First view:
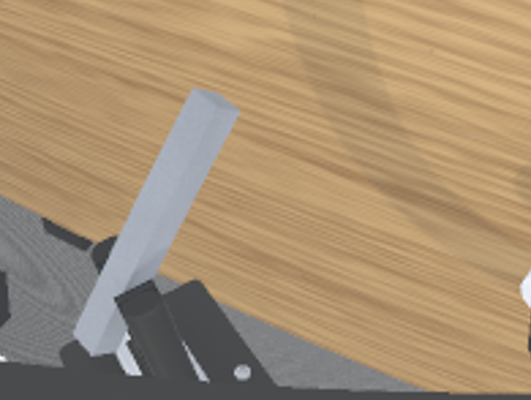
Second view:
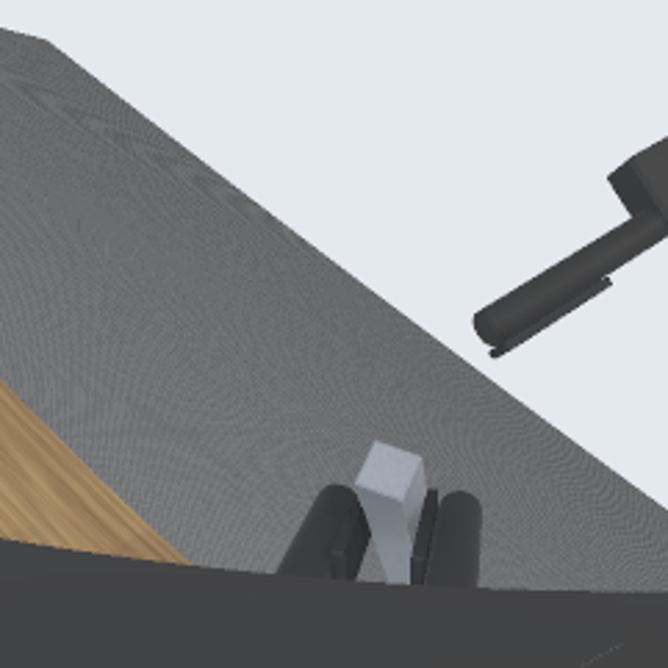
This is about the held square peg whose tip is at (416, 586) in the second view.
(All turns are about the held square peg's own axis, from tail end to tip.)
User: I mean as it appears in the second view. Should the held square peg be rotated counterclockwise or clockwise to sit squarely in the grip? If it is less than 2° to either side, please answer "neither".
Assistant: Counterclockwise
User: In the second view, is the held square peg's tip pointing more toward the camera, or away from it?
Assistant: Away
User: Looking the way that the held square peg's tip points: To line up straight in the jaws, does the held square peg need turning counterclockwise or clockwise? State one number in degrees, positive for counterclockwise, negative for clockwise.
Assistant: 18
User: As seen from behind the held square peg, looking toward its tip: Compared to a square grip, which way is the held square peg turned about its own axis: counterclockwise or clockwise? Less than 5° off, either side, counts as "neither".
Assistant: Clockwise
